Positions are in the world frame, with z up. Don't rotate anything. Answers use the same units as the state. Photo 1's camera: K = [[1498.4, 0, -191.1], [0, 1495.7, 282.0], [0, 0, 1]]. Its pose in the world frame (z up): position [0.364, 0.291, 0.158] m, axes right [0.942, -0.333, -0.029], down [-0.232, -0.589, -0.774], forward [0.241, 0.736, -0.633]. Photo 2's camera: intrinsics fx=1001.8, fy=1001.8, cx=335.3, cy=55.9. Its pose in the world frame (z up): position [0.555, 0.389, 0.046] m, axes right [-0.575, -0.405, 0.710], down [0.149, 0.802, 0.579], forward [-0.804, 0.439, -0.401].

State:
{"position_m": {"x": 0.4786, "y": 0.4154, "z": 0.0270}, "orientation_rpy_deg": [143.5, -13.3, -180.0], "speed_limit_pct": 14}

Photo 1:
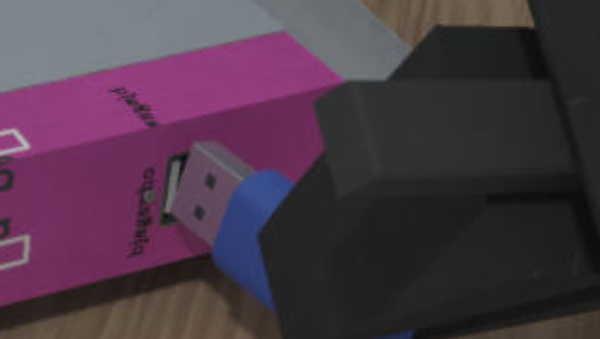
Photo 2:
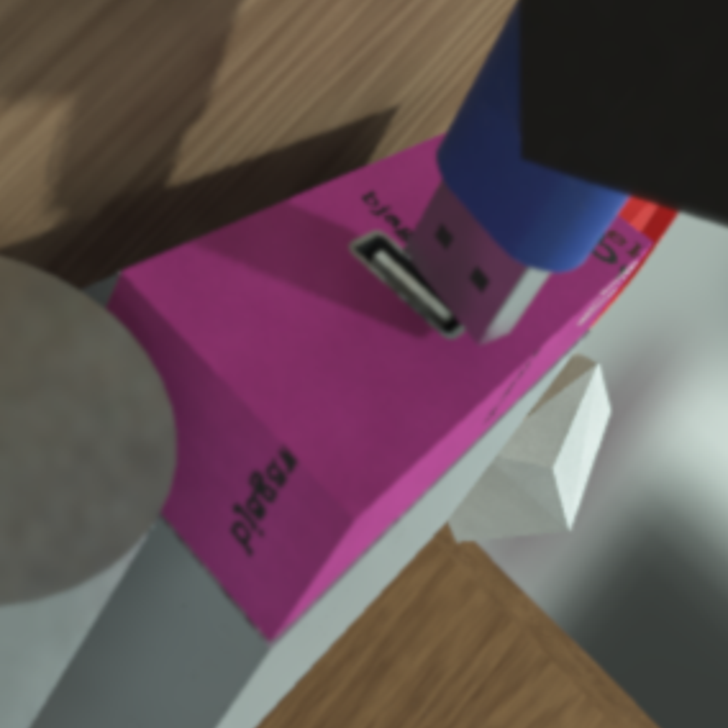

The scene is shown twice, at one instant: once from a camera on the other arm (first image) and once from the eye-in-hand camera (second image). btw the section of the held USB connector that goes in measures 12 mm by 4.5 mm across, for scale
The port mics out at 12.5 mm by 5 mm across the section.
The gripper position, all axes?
{"x": 0.4786, "y": 0.4154, "z": 0.0270}
